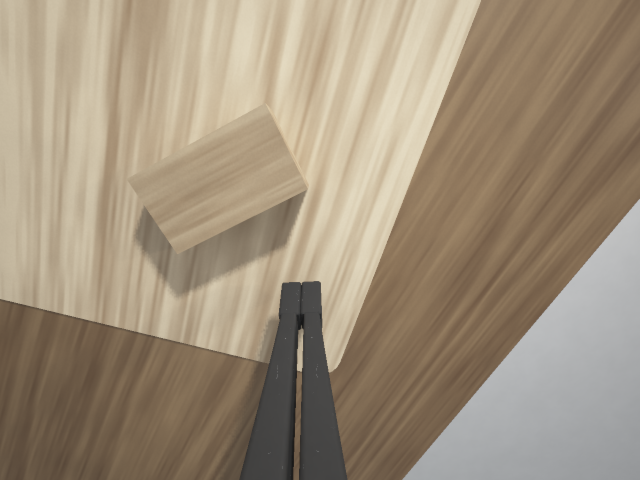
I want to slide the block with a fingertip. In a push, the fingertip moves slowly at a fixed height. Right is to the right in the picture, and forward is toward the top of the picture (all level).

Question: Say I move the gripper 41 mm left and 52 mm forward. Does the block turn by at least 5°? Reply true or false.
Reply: true
